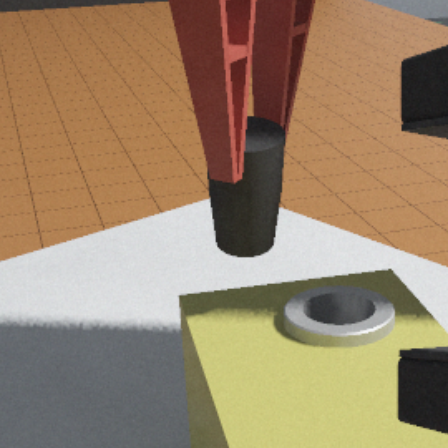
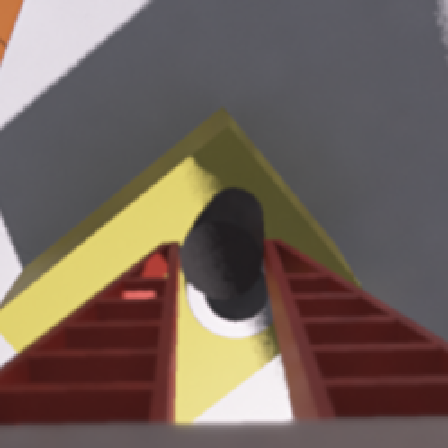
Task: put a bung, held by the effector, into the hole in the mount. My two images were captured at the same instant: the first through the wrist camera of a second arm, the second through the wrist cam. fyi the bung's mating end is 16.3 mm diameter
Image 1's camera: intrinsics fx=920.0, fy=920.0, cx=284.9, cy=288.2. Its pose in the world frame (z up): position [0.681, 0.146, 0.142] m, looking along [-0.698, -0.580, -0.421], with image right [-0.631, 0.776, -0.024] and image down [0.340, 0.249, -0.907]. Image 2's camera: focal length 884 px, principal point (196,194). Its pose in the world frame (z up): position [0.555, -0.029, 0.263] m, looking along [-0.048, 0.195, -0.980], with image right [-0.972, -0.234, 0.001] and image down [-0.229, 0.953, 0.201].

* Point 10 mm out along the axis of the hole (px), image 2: (238,303)

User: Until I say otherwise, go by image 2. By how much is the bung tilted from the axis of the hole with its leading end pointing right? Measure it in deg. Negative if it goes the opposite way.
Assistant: 10

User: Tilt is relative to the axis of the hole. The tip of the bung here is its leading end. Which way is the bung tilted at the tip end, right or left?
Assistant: Right

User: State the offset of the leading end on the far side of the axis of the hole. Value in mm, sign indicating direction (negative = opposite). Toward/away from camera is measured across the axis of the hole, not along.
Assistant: -23

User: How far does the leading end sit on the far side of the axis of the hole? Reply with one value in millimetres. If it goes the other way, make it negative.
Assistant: -23
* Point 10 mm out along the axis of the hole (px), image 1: (338,268)
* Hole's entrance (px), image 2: (236,291)
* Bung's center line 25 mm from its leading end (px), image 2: (221,256)
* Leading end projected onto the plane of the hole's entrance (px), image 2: (232,202)
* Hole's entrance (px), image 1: (338,308)
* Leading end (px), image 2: (234,214)
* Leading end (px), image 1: (245,241)
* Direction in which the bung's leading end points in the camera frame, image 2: [0.15, -0.32, 0.94]
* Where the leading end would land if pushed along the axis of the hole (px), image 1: (247,293)

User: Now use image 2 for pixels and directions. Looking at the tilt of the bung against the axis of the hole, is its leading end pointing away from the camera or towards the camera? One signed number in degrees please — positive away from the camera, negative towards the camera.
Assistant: -6

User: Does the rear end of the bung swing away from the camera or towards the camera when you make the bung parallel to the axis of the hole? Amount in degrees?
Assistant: Towards, 6°
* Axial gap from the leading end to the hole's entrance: 13 mm
